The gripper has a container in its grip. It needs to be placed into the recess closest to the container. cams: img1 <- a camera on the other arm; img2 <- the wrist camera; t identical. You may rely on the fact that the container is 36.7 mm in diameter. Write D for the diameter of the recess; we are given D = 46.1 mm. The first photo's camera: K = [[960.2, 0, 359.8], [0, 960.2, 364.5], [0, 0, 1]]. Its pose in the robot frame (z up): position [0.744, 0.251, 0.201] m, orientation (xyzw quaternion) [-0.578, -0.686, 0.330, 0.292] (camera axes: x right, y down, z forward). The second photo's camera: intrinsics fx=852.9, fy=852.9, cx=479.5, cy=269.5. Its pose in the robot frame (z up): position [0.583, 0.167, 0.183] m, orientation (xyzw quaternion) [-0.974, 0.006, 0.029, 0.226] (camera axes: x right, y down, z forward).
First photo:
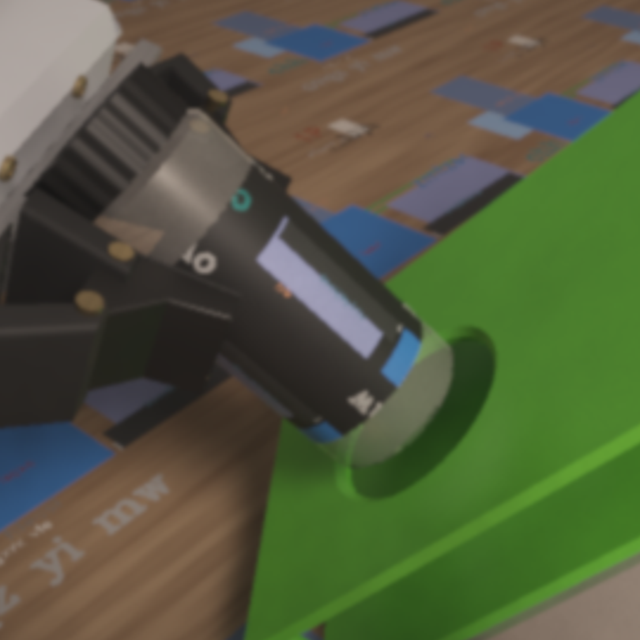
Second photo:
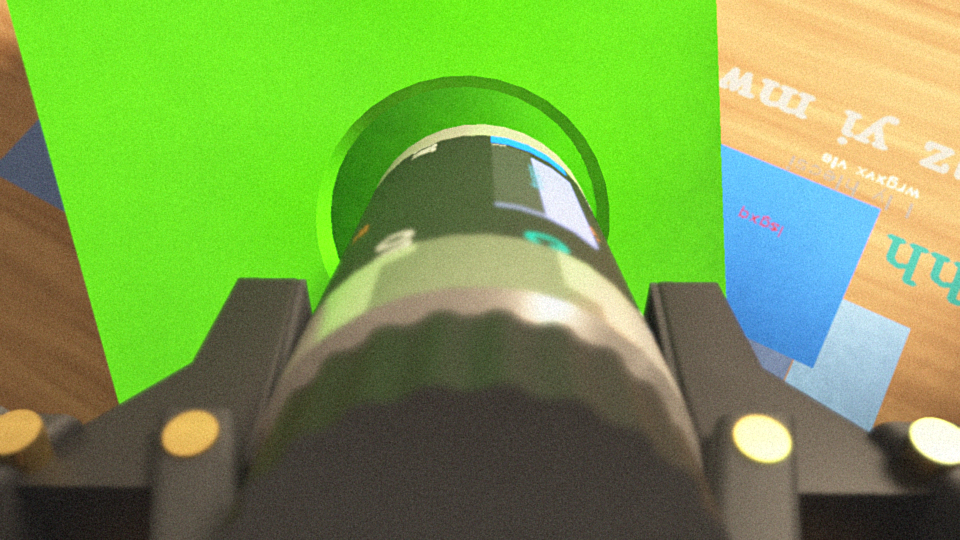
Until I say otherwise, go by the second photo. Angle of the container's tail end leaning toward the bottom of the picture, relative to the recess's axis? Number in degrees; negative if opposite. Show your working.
Leading end at (478, 233)
50 mm back along its center line: (477, 360)
If it were straight, that would be at (493, 353)
The difference has a component of 6.9 px toward the bottom of the picture
At about 8.33 px/mm, that's 6.9 / 8.33 = 0.8 mm
Its tail end leans asin(0.8 / 50) = 1° that way, so its leading end points toward the top of the picture
Answer: 1
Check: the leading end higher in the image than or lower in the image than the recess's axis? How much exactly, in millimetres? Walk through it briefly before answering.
Leading end at (478, 233), recess at (463, 225)
Gap along the axis ≈ 4.2 mm
Pushed straight in, it lands at (477, 226)
Its miss has a component of 1.3 px toward the bottom of the picture
Scale that way ≈ 5.67 px/mm
Offset = 1.3 / 5.67 = 0.2 mm
Answer: Lower, 0.2 mm
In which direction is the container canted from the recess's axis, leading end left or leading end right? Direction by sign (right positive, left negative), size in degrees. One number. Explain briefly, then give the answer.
Leading end at (478, 233)
50 mm back along its center line: (477, 360)
If it were straight, that would be at (493, 353)
The difference has a component of 16.5 px left
At about 9.04 px/mm, that's 16.5 / 9.04 = 1.8 mm
Its tail end leans asin(1.8 / 50) = 2° that way, so its leading end points right
Answer: 2
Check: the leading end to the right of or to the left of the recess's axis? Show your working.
Leading end at (478, 233), recess at (463, 225)
Gap along the axis ≈ 4.2 mm
Pushed straight in, it lands at (477, 226)
Its miss has a component of 13.8 px right
Scale that way ≈ 5.86 px/mm
Offset = 13.8 / 5.86 = 2.4 mm
Answer: Right
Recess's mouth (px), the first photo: (411, 410)
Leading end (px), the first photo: (397, 407)
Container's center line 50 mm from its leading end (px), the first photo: (236, 265)
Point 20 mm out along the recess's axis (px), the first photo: (352, 359)
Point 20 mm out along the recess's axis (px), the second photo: (466, 259)
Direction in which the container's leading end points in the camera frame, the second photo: [0.00, -0.32, 0.95]
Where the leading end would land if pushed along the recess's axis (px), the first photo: (409, 418)
